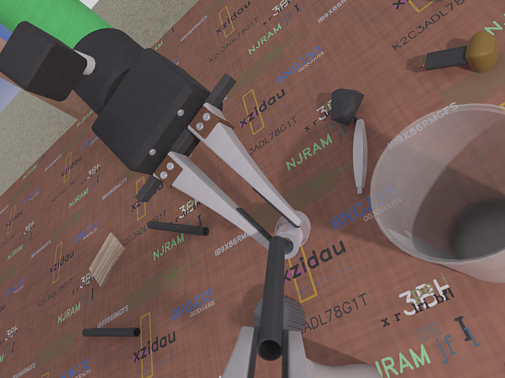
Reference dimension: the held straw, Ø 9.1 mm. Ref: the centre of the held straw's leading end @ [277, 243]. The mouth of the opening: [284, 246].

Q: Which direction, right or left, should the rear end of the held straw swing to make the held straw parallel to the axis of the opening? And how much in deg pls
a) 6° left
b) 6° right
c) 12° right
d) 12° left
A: a
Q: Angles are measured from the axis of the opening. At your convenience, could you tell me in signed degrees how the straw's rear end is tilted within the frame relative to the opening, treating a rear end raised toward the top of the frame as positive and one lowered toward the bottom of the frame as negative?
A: -9°
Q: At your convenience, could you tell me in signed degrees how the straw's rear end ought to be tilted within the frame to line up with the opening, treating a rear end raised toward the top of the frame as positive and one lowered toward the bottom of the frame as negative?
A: +9°
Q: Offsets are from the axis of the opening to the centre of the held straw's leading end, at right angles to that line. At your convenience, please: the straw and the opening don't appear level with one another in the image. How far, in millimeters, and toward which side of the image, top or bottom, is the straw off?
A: Toward the top, 1.9 mm
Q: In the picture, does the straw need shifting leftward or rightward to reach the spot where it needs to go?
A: It needs shifting rightward.
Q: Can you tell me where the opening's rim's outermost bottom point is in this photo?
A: [284, 254]
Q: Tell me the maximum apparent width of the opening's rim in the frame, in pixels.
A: 18 px
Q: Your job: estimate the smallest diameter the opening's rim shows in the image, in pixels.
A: 17 px
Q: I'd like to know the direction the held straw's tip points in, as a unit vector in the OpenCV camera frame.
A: [0.08, -0.25, 0.96]
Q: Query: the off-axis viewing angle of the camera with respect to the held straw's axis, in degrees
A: 22°
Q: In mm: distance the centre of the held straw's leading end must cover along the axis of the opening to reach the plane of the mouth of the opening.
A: Can't tell exactly when looking along the axis: roughly 0 to 22 mm. A side view would settle it.
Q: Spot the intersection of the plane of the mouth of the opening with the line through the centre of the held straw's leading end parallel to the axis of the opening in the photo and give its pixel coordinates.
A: [277, 242]
